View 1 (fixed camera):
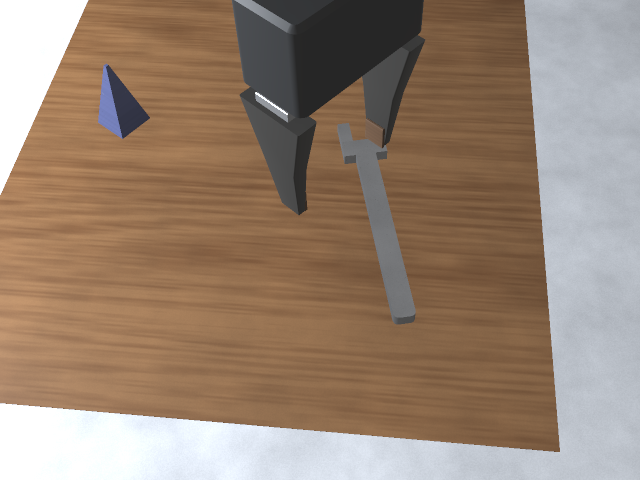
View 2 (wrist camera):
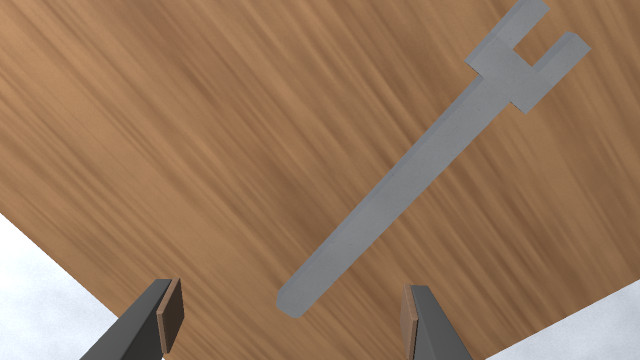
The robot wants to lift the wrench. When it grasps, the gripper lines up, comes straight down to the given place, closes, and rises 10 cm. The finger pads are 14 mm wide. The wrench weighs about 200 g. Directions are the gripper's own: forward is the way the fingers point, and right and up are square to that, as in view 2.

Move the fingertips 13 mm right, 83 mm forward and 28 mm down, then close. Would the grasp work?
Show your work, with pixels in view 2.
Open fingertips: (264, 237) and (402, 240)
Their height above the table: 4 mm
Way in: clear.
The fingers overlap it by 4 mm from their tips.
Width at the pads: 31 mm
Once gripped, the pads press on it head-on.
Weight: about 200 g
Center of mass: (417, 169), 47 mm horizontally from the middle of where it's gripped
The pads can hold that.
Answer: Yes.

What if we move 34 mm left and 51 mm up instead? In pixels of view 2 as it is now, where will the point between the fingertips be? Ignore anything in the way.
(159, 132)

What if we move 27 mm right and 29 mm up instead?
(388, 215)

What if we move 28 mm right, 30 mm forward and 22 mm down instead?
(374, 300)

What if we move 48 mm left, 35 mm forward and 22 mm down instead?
(174, 286)
